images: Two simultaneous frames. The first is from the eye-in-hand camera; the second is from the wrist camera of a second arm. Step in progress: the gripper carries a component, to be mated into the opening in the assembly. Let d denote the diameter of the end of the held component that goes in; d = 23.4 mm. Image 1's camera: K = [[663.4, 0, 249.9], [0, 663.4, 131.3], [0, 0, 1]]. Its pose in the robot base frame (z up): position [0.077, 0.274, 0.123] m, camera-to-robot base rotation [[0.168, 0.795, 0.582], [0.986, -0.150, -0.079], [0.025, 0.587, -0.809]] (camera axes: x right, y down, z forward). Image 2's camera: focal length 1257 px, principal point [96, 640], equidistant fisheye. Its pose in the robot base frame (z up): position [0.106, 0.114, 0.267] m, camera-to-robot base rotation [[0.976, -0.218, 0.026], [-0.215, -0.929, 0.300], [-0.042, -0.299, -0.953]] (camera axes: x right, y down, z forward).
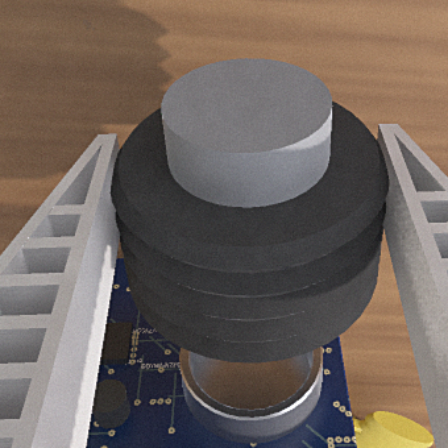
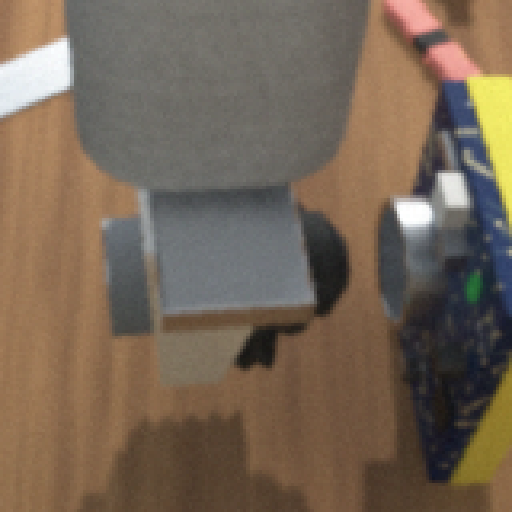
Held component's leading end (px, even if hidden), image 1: [255, 319]
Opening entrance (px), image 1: [251, 352]
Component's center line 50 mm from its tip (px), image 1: [247, 113]
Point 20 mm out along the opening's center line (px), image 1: [248, 288]
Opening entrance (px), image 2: [390, 264]
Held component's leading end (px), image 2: [344, 262]
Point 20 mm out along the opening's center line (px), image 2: [302, 268]
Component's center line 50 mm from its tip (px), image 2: [118, 277]
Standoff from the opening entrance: 10.5 mm
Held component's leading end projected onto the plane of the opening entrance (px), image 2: [389, 260]
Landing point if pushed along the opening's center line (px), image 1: [256, 351]
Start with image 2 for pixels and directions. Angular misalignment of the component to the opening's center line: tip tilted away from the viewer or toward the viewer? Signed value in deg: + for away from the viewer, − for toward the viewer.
0.0
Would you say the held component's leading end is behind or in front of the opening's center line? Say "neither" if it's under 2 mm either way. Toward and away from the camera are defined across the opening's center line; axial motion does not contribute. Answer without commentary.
neither
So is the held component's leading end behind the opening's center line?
Yes
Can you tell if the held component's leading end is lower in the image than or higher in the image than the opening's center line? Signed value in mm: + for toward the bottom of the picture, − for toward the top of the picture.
-0.9
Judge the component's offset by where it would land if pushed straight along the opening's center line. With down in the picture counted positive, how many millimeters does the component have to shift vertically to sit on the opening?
0.9 mm
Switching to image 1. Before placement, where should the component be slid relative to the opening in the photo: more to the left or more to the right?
It should be slid more to the left.
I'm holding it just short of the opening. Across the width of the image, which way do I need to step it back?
To the left.
